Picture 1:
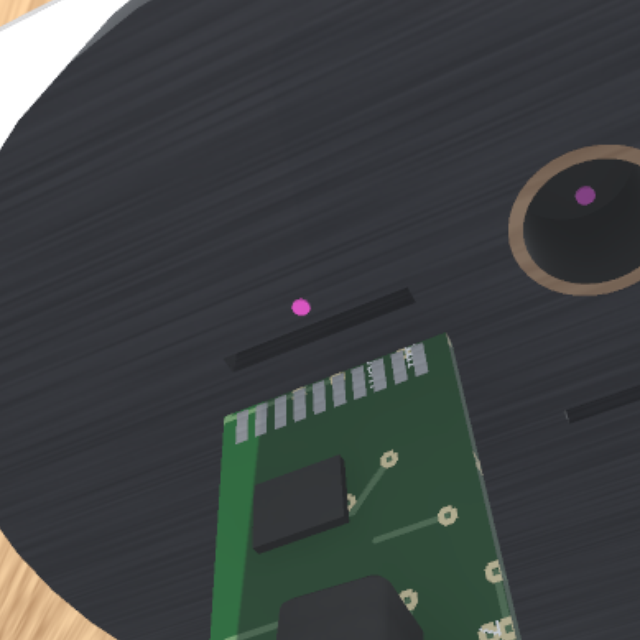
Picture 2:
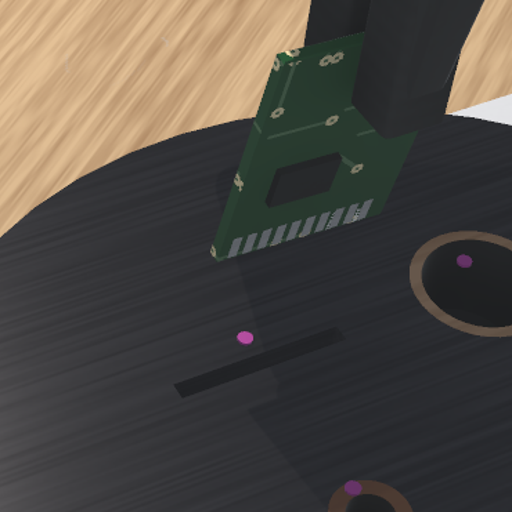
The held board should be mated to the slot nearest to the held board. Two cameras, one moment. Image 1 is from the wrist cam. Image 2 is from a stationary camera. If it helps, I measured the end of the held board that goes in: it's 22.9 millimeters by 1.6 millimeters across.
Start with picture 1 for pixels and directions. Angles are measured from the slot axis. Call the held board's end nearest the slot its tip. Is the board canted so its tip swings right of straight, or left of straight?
Left
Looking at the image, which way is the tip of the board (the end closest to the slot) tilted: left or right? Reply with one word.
left
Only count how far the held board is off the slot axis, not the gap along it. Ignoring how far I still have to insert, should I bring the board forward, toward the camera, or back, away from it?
I should bring it back.
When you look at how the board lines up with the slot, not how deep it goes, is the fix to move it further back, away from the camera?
Yes
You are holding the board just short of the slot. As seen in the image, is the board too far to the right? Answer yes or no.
Yes
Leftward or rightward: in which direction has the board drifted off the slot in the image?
Rightward
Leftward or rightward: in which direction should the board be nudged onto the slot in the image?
Leftward
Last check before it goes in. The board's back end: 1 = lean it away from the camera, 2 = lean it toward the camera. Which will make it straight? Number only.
2
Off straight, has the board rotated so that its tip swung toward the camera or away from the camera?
Toward the camera
